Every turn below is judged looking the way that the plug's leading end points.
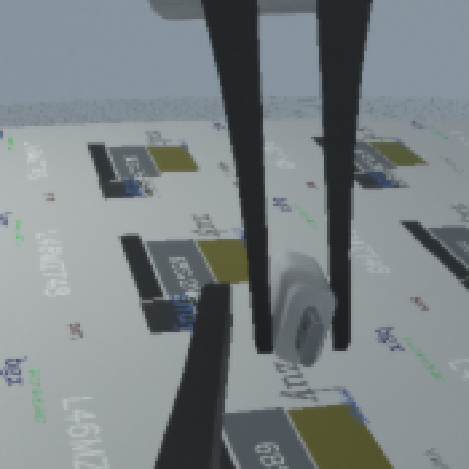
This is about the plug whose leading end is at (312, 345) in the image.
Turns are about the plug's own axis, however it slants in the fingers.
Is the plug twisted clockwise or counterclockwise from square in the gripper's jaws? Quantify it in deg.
17.5° counterclockwise

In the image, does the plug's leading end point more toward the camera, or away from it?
toward
